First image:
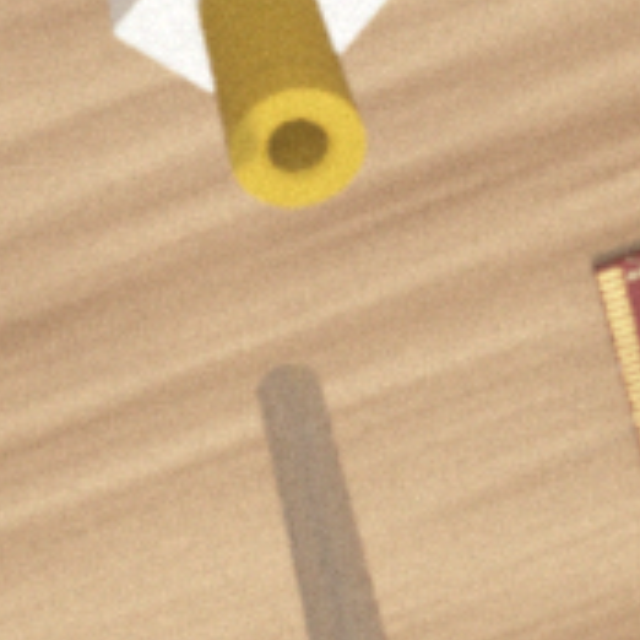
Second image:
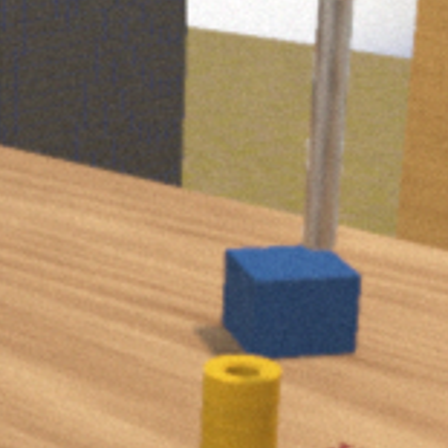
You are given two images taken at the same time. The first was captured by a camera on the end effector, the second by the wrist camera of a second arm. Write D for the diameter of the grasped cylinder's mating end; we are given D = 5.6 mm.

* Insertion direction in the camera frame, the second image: [0.00, 0.92, 0.38]
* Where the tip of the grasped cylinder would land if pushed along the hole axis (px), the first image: (256, 249)
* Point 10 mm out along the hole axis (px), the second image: (245, 312)
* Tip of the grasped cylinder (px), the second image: (318, 245)
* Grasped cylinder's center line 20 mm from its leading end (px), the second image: (327, 124)
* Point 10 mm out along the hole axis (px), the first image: (315, 207)
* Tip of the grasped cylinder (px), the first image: (288, 387)
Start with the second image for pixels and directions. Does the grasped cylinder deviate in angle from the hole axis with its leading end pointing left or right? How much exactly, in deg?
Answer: 0°
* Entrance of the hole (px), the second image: (242, 368)
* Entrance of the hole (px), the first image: (298, 149)
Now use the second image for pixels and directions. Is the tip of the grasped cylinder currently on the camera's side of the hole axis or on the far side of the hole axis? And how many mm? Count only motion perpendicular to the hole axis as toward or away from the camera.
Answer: 3.3 mm to the far side
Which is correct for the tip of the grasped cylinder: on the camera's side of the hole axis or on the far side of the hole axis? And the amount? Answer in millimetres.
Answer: 3.3 mm to the far side
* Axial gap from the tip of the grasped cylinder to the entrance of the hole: 21.0 mm
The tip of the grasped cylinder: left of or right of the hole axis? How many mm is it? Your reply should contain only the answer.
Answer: 11.3 mm right
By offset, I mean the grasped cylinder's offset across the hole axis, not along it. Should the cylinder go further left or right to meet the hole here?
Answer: left
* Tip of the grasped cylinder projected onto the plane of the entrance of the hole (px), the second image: (310, 365)
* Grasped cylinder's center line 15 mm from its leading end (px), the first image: (316, 505)
